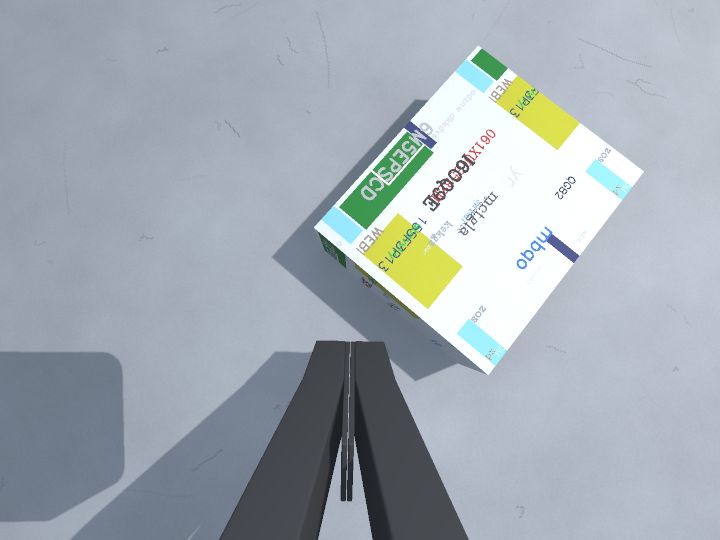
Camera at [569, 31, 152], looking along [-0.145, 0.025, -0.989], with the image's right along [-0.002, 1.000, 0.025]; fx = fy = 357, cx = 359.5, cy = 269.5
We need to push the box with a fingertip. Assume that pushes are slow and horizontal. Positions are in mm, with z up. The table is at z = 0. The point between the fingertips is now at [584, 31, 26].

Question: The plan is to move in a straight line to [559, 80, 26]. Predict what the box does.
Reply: It slides, and turns counterclockwise by about 25° (seen from above).

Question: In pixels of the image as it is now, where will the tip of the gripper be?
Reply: [487, 294]

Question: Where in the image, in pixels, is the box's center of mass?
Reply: [467, 213]
